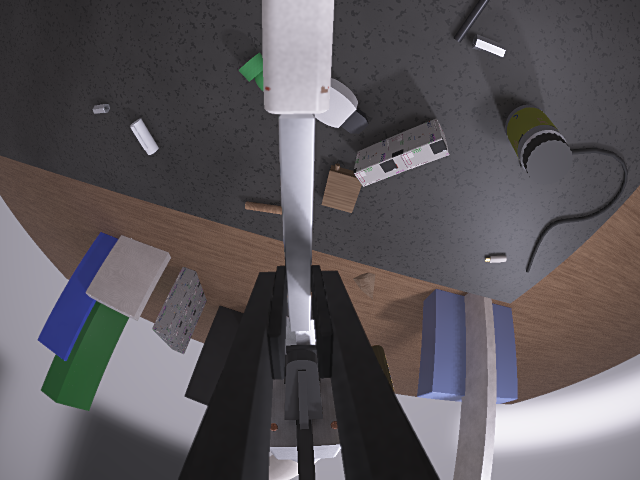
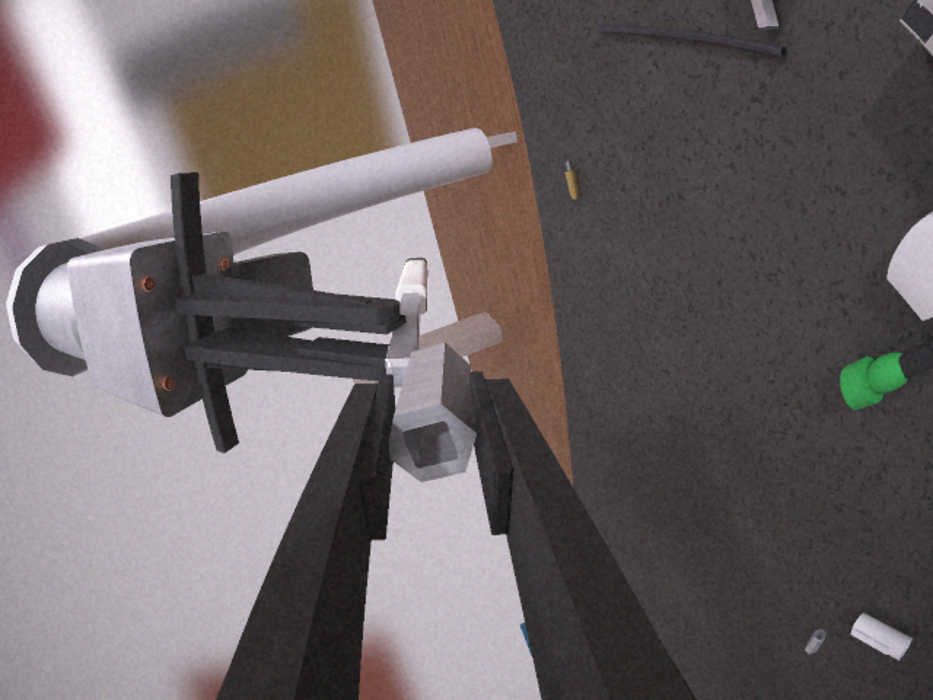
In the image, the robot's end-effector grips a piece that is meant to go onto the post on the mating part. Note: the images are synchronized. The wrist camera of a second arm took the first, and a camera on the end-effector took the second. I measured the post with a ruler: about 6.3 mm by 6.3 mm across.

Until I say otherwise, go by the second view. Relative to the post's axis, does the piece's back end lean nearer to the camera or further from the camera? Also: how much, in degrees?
0°
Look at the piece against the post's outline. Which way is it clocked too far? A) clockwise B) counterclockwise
B
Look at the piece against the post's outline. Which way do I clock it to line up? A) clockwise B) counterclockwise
A
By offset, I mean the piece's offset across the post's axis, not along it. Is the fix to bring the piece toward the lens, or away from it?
Away from the lens, 1 mm.
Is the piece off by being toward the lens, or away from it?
Toward the lens, 1 mm.
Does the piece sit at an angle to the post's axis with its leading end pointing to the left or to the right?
Right
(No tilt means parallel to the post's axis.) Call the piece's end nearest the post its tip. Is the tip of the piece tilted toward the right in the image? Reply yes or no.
yes
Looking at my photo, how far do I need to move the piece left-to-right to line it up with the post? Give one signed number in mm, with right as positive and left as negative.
-7 mm
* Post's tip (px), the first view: (300, 325)
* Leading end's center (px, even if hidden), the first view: (300, 307)
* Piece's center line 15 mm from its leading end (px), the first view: (301, 333)
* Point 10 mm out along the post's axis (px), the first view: (300, 340)
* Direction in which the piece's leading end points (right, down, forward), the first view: [0.02, -0.81, -0.59]
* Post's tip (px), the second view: (401, 375)
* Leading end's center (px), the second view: (437, 373)
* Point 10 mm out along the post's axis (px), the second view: (398, 396)
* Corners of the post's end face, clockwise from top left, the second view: (387, 363), (413, 363), (414, 386), (389, 387)
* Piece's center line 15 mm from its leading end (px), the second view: (434, 407)
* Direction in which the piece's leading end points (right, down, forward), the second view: [-0.02, -0.32, 0.95]
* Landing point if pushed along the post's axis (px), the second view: (437, 372)
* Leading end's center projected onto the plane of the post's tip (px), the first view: (300, 306)
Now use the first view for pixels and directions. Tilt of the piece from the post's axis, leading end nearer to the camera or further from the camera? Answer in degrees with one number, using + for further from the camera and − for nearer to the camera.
4
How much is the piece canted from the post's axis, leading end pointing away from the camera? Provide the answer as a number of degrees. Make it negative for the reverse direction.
4
